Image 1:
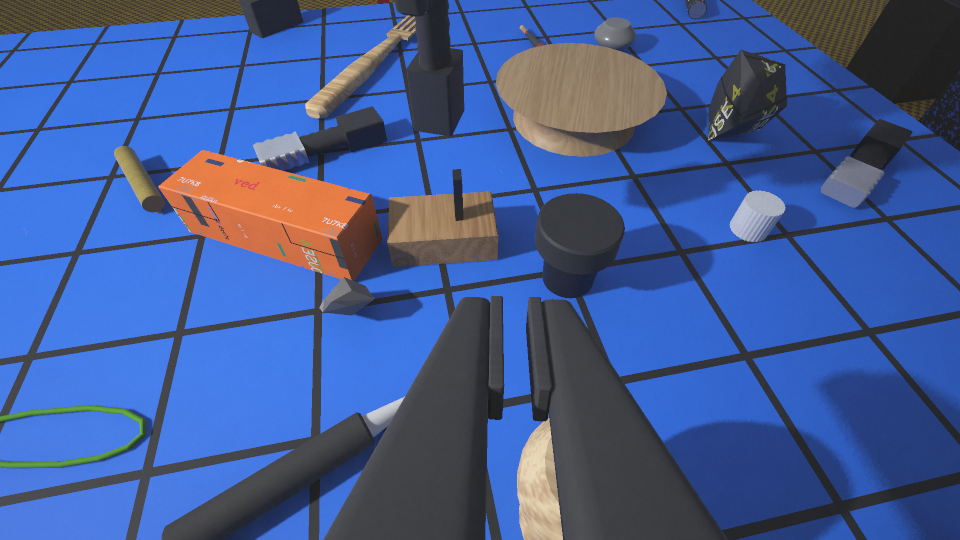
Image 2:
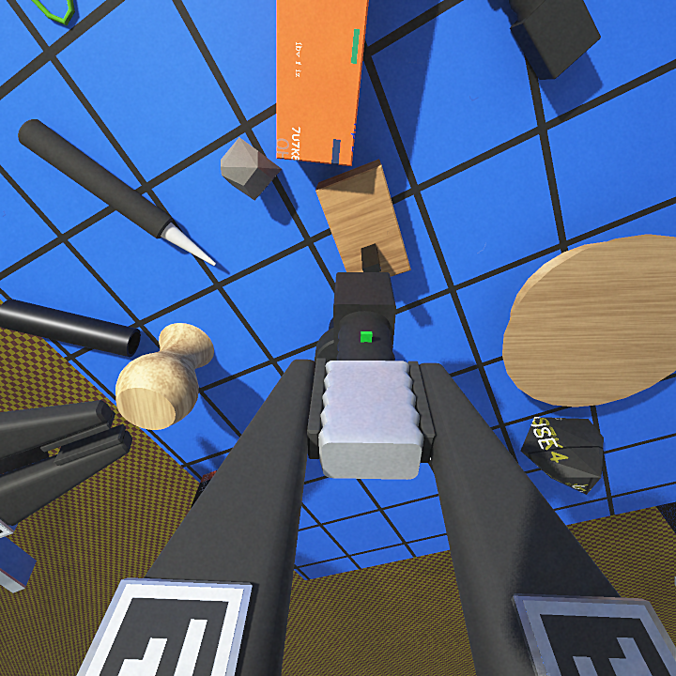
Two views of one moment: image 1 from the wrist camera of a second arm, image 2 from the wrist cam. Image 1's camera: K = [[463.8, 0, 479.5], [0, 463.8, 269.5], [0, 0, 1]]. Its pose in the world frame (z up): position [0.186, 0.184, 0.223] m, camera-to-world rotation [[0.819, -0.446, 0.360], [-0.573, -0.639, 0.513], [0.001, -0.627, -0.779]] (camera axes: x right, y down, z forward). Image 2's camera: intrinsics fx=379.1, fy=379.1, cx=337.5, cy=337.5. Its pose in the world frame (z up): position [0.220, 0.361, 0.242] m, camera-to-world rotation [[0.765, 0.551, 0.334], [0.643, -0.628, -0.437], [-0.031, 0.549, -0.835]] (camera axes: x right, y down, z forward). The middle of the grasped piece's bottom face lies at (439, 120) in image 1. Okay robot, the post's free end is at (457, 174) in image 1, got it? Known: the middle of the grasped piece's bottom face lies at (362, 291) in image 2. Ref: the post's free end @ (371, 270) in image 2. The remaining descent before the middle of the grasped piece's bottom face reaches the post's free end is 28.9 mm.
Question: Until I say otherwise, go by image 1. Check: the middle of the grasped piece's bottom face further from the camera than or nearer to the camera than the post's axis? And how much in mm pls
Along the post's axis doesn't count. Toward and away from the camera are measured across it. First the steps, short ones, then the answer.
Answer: Image 1: leading end at (439, 120), post at (457, 174)
Image 2: leading end at (362, 291), post at (371, 270)
Let g be the gap along the axis, d the offset away from image 1's camera, and s the offset to the right in image 1
s ≈ -5.6 mm
In image 1 it looks 20.3 mm out along the axis: 0.77 g + 0.64 d + 0.01 s = 20.3
In image 2 it looks -4.0 mm across the axis (right is positive): 0.98 d + 0.19 s = -4.0
Solving: g = 28.9 mm, d = -3.0 mm
Final answer: nearer, 3.0 mm
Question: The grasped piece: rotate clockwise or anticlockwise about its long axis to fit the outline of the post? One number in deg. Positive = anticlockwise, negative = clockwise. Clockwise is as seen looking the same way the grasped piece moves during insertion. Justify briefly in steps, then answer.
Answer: Across its leading end, its midline runs from (421, 117) to (458, 123)
Matched to the post, that would run from (420, 121) to (459, 119)
So it's rolled about 19° clockwise
Final answer: 19
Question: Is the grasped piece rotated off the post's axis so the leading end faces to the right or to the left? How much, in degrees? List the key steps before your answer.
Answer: Leading end at (439, 120)
30 mm back along its center line: (433, 39)
If it were straight, that would be at (433, 39)
The difference has a component of 0.0 px to the left
At about 3.06 px/mm, that's 0.0 / 3.06 = 0.0 mm
Its rear end leans asin(0.0 / 30) = 0° that way
Final answer: 0°
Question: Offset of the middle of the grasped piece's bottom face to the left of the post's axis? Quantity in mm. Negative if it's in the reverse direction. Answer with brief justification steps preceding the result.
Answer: Leading end at (439, 120), post at (457, 174)
Gap along the axis ≈ 28.9 mm
Pushed straight on, it lands at (444, 179)
Its miss has a component of 13.1 px to the left
Scale that way ≈ 2.33 px/mm
Offset = 13.1 / 2.33 = 5.6 mm
Final answer: 5.6
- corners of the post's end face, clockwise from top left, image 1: (452, 169), (460, 168), (462, 179), (453, 180)
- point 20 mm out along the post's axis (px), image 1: (455, 134)
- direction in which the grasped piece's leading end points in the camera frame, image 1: [0.00, 0.63, 0.78]
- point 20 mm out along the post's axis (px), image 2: (373, 291)
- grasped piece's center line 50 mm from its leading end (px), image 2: (367, 384)
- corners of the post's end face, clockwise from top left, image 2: (362, 268), (378, 263), (381, 271), (364, 276)
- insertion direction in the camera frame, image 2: [0.03, -0.55, 0.83]
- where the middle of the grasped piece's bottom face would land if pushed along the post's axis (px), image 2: (360, 260)
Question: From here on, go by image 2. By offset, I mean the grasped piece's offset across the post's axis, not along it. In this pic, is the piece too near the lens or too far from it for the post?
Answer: Too near
